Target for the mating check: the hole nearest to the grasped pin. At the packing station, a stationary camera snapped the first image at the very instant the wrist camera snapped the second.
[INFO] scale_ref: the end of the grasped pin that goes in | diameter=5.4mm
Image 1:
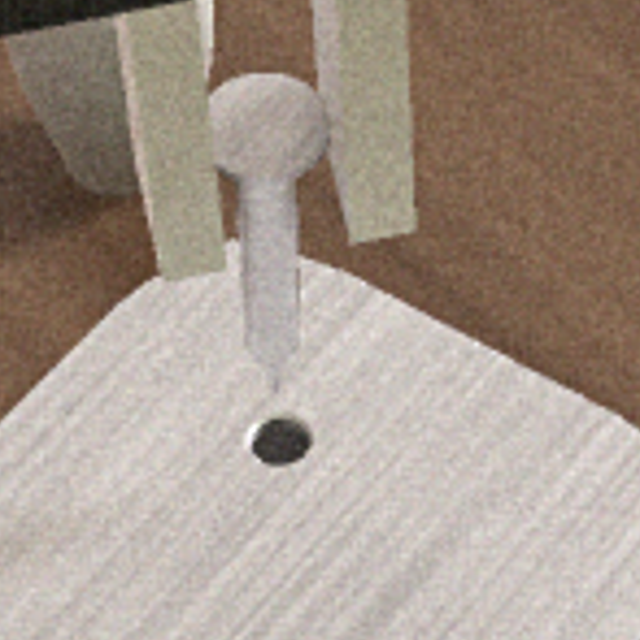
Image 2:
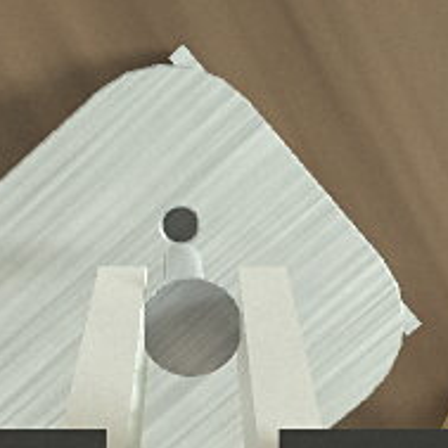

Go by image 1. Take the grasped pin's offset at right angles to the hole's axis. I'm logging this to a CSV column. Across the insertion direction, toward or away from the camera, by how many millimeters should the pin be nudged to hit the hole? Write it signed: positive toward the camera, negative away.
-1.9
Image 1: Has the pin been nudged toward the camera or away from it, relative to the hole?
Toward it
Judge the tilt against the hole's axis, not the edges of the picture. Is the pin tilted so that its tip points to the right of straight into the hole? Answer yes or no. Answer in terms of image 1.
no
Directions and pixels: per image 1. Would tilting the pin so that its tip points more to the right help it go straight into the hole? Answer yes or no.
yes
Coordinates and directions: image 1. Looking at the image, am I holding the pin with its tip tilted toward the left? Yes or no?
Yes
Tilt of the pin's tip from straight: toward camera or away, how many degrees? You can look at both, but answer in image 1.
Away, 4°
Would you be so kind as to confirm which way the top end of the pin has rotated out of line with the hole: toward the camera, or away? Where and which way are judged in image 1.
Toward
